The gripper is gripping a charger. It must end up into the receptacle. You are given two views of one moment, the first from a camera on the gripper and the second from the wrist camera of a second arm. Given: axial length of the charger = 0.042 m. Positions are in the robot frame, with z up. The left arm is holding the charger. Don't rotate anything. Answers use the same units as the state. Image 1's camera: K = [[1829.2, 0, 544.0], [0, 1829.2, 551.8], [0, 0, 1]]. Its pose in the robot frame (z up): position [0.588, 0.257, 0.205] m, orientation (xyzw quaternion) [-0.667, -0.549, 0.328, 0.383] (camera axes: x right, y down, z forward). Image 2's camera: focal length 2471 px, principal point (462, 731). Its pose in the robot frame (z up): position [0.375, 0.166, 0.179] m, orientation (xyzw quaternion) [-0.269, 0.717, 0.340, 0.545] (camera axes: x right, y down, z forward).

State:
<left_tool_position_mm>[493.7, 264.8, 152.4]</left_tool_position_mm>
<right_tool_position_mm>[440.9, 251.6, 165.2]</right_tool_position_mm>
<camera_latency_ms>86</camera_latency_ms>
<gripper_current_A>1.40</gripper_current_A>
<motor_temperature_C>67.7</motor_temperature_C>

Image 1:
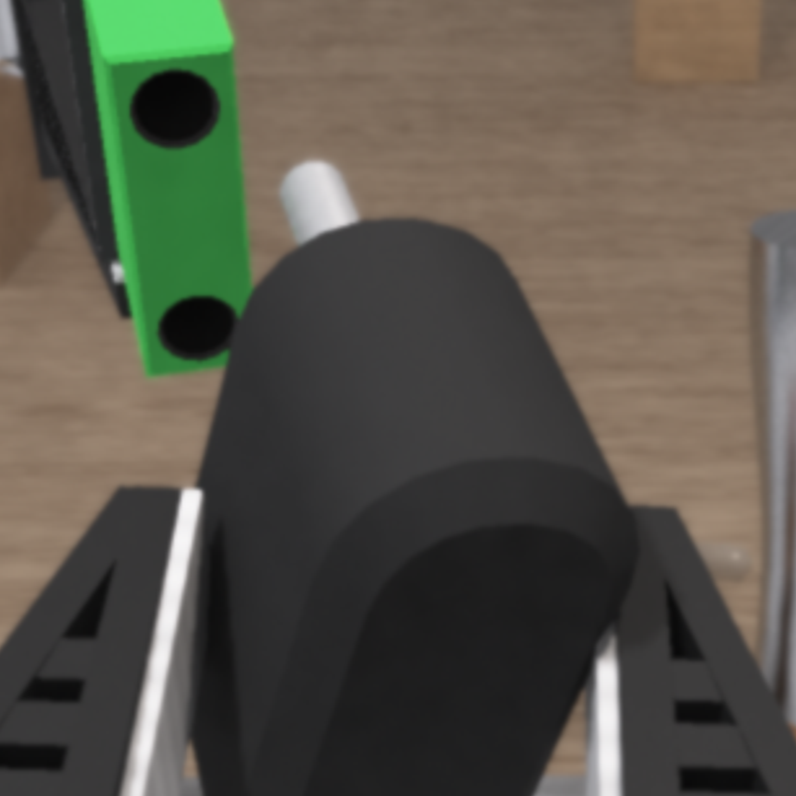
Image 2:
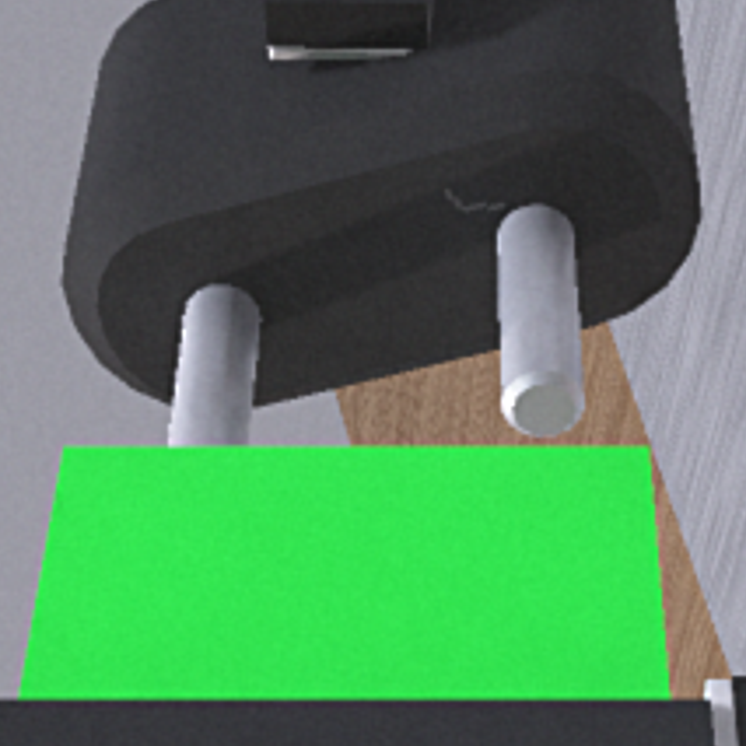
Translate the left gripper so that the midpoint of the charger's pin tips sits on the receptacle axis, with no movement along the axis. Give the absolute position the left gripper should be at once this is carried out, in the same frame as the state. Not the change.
[494.3, 260.0, 152.5]
